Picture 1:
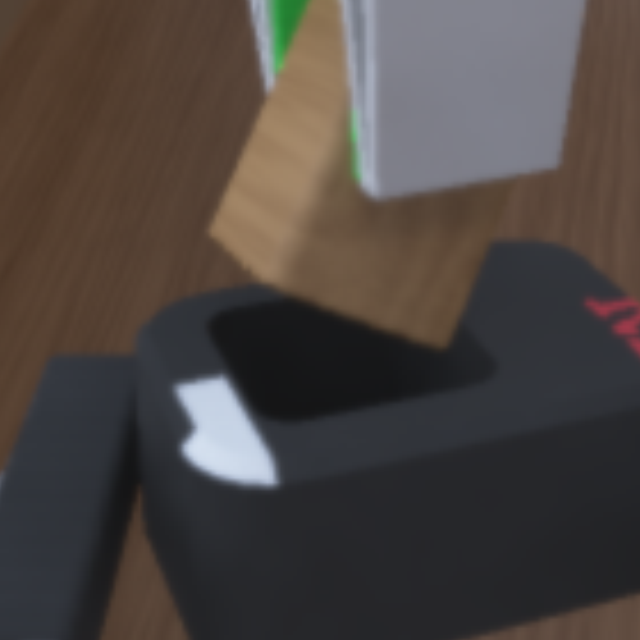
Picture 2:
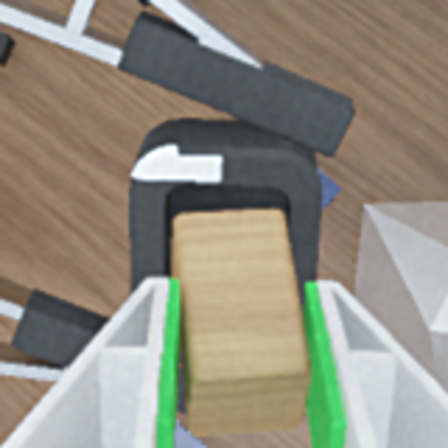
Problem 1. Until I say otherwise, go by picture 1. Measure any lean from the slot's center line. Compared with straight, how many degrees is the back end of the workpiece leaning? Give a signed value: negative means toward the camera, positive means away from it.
+18°
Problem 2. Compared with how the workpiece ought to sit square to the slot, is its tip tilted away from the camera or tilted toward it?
Toward it
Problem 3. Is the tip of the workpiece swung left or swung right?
It's swung left.
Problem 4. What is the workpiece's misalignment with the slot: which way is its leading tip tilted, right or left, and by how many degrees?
Left, 25 degrees
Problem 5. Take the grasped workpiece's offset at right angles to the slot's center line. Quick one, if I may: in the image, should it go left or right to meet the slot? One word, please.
right
